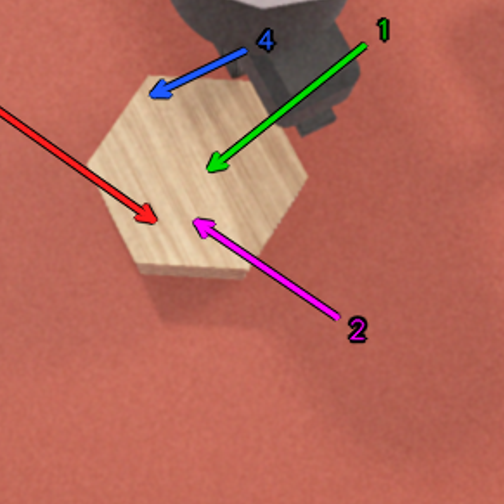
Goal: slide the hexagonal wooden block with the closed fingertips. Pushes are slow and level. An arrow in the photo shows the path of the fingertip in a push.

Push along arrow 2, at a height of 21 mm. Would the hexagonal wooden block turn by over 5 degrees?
Yes

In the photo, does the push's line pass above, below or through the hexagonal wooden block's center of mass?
Below it

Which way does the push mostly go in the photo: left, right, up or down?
left
